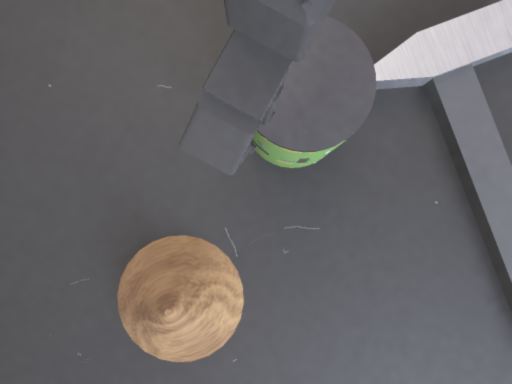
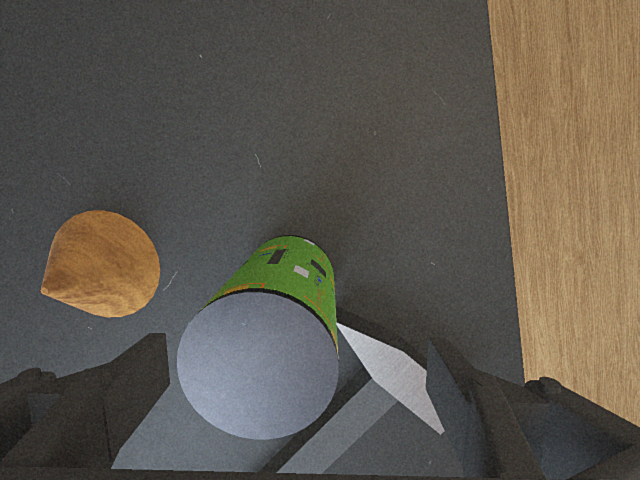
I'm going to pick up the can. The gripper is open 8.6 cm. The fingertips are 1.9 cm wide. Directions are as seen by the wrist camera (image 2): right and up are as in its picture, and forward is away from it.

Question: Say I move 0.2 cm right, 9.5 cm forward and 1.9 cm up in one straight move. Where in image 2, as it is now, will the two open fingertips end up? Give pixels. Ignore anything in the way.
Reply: [241, 273] and [381, 275]

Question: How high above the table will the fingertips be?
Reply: 4.7 cm

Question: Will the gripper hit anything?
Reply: Yes.

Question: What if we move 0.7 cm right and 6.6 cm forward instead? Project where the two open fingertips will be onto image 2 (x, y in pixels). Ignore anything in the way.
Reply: [236, 315] and [400, 317]

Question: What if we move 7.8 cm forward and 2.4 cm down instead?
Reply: [229, 353] and [383, 356]

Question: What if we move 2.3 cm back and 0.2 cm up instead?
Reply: [128, 382] and [455, 388]

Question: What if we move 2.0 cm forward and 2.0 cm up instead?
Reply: [190, 289] and [410, 292]

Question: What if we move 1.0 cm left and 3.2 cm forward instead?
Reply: [178, 333] and [380, 336]

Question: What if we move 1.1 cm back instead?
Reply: [152, 372] and [438, 377]

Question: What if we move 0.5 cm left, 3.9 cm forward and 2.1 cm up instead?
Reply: [195, 283] and [387, 285]

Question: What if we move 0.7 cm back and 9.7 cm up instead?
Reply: [158, 57] and [433, 56]
